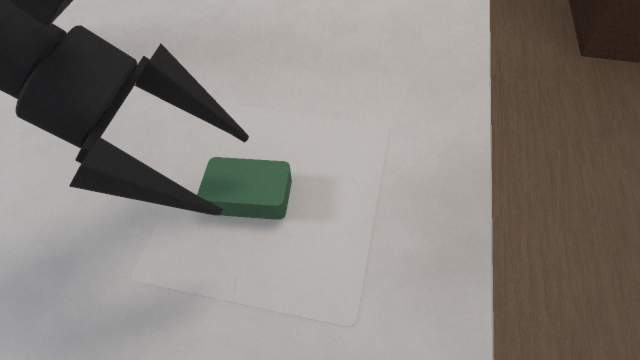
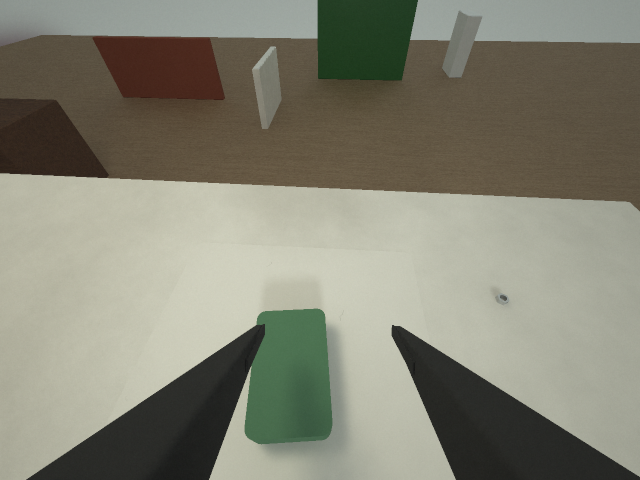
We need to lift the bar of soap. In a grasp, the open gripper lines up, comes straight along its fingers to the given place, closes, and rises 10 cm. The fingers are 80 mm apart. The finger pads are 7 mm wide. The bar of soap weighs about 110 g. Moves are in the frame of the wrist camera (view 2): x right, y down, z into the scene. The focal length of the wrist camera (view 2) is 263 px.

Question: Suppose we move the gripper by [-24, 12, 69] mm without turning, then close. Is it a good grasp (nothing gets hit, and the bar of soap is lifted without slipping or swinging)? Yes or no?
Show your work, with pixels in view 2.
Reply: Open fingertips: [254, 316] and [343, 316]
Their height above the table: 14 mm
Way in: clear.
The fingers overlap it by 23 mm from their tips.
Width at the pads: 57 mm
Once gripped, the pads press on it head-on.
Weight: about 110 g
Center of mass: [291, 369]
The pads can hold that.
Answer: Yes

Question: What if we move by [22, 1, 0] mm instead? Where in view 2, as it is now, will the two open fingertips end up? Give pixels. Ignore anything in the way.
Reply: [300, 330] and [426, 331]

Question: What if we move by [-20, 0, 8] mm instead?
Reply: [237, 324] and [357, 325]

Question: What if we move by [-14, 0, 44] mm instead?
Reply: [258, 310] and [358, 311]

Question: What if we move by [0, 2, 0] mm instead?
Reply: [265, 332] and [391, 333]

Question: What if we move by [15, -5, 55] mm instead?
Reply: [296, 301] and [391, 302]

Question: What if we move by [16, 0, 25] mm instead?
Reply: [294, 317] and [404, 318]

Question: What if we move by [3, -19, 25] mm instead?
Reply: [276, 291] and [385, 292]
